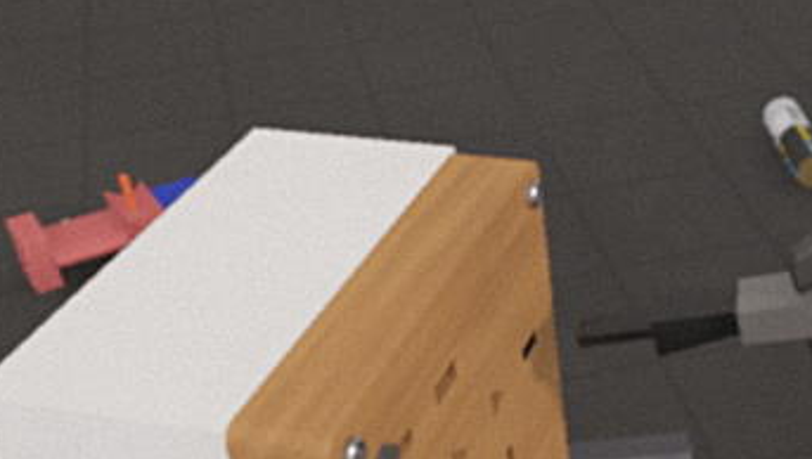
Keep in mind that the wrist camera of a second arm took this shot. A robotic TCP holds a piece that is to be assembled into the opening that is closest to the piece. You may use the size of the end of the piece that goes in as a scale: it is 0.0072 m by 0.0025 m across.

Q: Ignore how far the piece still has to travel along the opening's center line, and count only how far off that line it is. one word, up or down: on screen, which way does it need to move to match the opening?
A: down
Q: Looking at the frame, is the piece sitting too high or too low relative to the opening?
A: Too high
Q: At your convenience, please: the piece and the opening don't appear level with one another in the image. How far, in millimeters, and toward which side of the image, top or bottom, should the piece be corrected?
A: Toward the bottom, 3.9 mm
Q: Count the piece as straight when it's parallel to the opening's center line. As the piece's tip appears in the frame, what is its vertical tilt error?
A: Tip tilted down
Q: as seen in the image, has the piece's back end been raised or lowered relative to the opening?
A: it's been raised.
